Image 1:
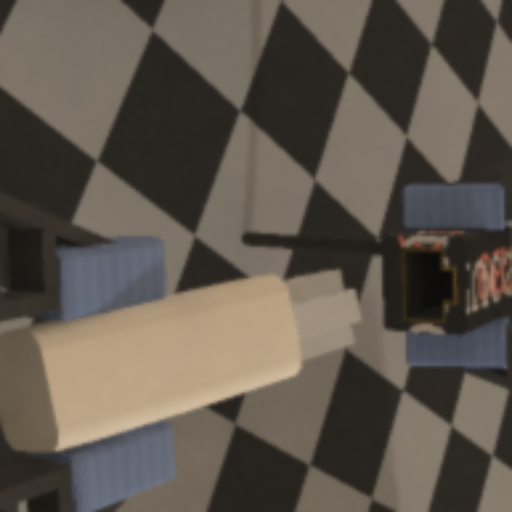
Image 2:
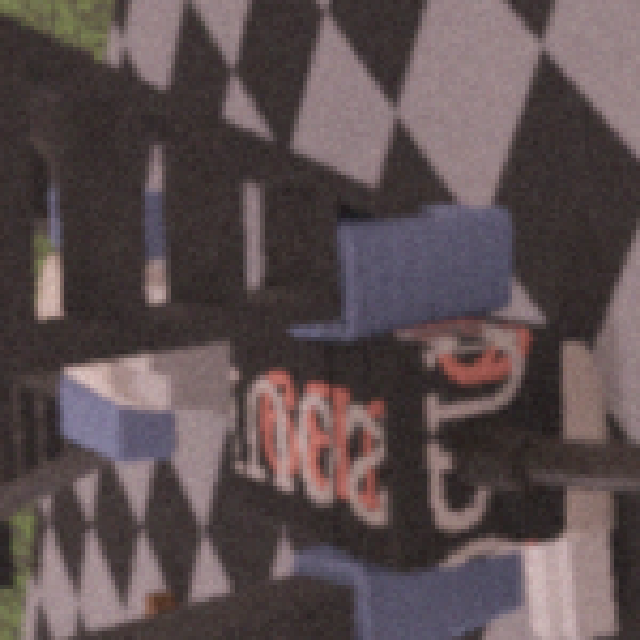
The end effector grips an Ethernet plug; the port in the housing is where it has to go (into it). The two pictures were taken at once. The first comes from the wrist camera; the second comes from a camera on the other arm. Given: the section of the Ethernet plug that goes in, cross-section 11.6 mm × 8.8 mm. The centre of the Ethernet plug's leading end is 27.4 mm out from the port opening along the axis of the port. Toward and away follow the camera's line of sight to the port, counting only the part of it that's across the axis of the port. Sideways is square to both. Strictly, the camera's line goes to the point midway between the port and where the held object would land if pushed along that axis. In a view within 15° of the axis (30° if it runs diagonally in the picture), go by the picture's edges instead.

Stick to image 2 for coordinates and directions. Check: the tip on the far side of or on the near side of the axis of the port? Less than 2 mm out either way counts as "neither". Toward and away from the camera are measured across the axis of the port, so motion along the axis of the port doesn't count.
Far side

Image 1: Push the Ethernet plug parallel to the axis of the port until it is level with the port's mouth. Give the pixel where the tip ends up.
(410, 284)

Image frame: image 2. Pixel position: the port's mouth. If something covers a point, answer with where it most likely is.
(319, 402)

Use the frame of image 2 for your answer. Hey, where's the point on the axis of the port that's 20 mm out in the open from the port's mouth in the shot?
(214, 370)

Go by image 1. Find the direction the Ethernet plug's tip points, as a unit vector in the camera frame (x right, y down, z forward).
[0.70, -0.08, 0.71]

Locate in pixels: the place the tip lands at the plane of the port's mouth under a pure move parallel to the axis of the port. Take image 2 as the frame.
(345, 397)

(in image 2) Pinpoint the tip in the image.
(204, 356)

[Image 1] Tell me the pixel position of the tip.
(332, 308)

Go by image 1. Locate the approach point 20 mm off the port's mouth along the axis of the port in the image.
(370, 302)

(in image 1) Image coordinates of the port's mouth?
(423, 285)

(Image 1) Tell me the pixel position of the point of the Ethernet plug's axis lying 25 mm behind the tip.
(215, 341)

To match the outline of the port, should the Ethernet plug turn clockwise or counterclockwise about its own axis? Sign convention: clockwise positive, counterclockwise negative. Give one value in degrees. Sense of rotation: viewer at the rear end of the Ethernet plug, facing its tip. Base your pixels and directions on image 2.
10.8

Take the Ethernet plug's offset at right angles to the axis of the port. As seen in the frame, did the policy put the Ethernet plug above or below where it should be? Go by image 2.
Above

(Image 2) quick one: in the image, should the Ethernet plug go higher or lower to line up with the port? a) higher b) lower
b

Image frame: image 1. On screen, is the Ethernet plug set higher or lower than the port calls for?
higher
